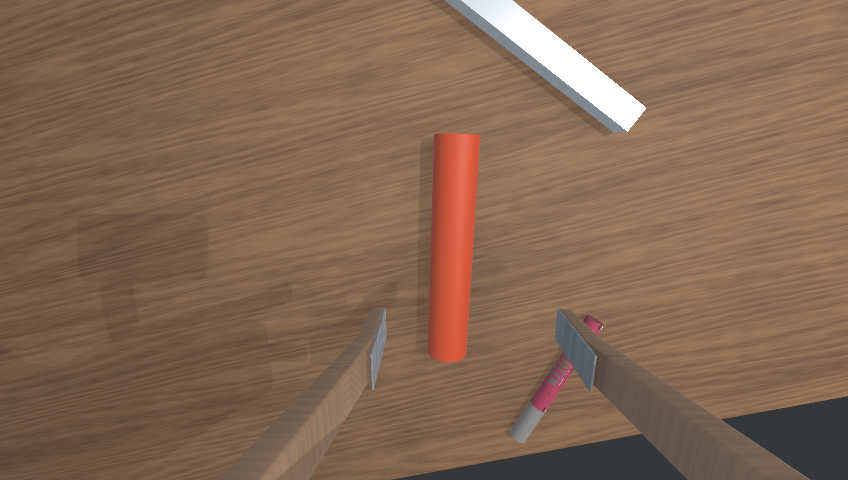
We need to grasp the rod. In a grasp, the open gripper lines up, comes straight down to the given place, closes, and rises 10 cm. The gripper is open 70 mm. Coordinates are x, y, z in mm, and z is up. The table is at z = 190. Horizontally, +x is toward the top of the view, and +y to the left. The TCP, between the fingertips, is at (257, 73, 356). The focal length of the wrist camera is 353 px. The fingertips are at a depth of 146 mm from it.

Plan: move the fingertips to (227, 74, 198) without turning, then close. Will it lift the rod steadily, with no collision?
Yes.

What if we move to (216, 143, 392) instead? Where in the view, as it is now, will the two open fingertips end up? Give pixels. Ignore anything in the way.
(179, 474) and (378, 478)

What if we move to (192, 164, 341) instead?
(216, 423) and (353, 425)

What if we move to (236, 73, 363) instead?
(385, 377) and (557, 379)

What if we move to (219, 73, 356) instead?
(388, 401) and (547, 403)

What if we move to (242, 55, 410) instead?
(429, 464) and (684, 468)

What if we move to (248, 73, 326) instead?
(394, 310) and (533, 311)

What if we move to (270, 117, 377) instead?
(255, 314) and (454, 316)

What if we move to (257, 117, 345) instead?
(292, 309) and (448, 310)
